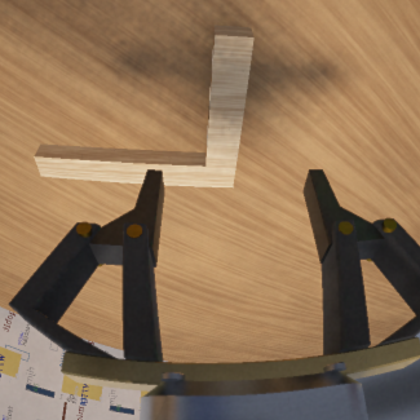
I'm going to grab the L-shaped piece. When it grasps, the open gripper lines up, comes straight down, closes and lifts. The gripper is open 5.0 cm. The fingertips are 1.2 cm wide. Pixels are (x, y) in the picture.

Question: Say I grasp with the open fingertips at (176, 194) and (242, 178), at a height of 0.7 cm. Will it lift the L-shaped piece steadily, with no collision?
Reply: No.
